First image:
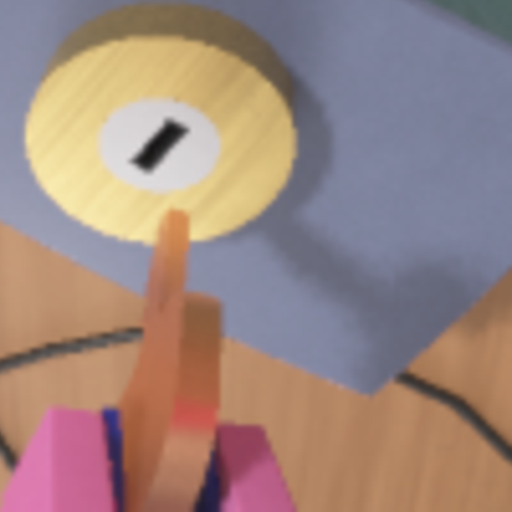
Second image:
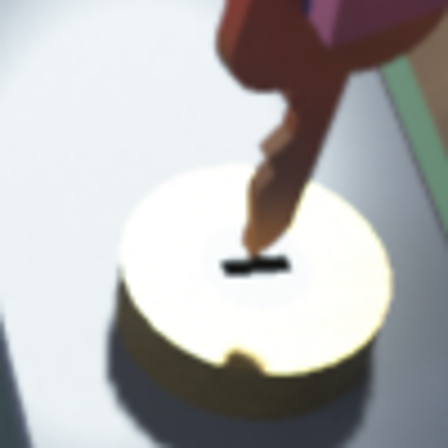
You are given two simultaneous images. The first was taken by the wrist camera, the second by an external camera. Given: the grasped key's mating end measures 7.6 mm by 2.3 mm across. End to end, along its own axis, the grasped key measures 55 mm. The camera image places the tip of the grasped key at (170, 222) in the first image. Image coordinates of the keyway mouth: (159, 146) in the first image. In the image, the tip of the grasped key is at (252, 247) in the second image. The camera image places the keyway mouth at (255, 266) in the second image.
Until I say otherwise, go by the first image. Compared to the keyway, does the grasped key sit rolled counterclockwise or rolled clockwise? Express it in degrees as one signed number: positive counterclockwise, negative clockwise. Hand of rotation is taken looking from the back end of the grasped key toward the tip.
17

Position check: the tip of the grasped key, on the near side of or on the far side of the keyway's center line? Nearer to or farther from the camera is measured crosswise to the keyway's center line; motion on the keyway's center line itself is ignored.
Far side

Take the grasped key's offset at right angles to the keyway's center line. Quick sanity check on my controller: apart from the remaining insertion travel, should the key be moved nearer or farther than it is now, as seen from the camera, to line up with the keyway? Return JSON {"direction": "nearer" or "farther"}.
{"direction": "nearer"}

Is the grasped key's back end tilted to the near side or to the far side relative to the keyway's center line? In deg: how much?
Near side, 6 degrees
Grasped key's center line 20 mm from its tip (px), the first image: (160, 325)
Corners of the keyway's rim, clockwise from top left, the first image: (168, 116), (190, 128), (149, 174), (128, 162)
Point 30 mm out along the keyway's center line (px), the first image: (126, 311)
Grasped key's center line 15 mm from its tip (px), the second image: (287, 152)
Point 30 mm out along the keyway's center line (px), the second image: (299, 81)
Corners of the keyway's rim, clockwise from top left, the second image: (217, 259), (287, 253), (294, 273), (224, 279)
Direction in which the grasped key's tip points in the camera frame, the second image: [-0.18, 0.74, 0.64]
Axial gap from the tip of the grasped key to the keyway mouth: 8.7 mm
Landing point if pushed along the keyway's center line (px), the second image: (240, 298)
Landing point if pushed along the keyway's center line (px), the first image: (177, 179)

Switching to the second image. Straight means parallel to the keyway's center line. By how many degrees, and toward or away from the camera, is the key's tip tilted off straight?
3 degrees, toward the camera.
